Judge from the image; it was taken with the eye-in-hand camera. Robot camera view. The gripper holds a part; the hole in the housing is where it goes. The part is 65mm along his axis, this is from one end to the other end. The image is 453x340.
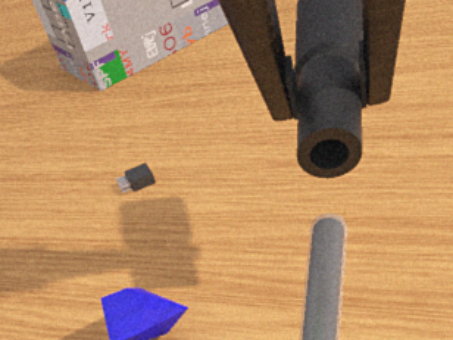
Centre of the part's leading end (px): [328, 224]
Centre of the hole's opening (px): [329, 154]
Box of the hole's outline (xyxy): [309, 139, 349, 169]
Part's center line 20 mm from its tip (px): [323, 288]
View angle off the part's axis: 52 deg
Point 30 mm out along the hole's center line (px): [328, 238]
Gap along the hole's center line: 30 mm
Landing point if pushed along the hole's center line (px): [329, 138]

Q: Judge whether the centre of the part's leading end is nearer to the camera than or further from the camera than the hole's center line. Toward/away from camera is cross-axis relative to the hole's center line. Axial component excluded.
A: Nearer

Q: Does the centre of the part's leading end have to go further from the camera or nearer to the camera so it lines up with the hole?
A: Further

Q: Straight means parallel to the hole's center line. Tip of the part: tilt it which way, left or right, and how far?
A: 4° to the left

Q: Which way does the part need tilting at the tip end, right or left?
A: Left
